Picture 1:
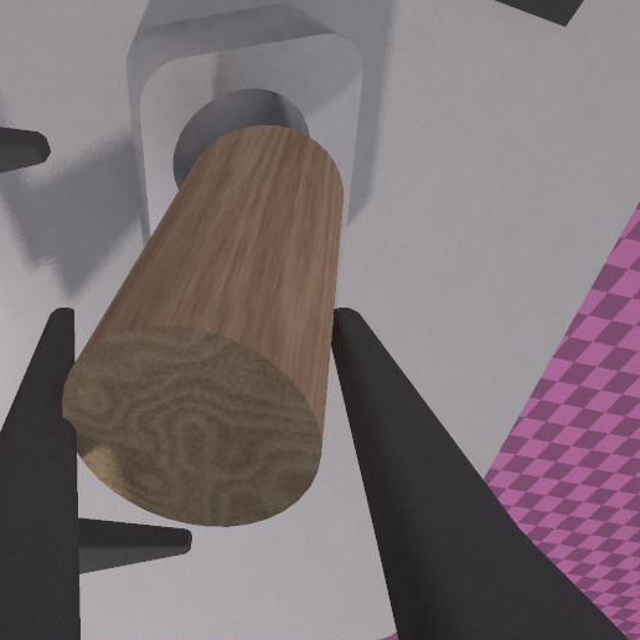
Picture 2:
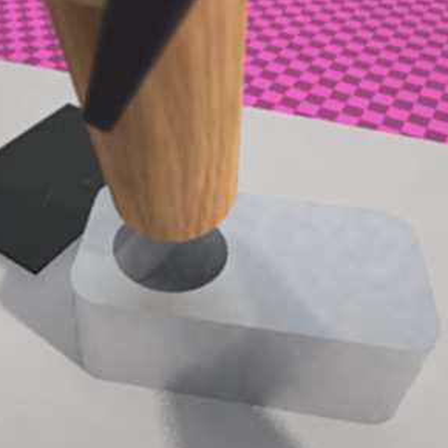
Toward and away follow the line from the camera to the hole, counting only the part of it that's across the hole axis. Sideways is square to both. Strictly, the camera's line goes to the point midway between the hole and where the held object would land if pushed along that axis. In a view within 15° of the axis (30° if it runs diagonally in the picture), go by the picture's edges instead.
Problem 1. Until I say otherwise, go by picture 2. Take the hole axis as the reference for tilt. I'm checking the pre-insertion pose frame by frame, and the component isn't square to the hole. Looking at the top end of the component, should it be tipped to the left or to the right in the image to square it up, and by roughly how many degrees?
To the right, about 6°
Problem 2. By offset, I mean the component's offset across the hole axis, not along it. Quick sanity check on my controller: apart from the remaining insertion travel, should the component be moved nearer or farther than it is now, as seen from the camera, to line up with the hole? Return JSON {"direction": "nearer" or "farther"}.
{"direction": "farther"}
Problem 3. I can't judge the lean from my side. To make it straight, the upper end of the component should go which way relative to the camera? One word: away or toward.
away
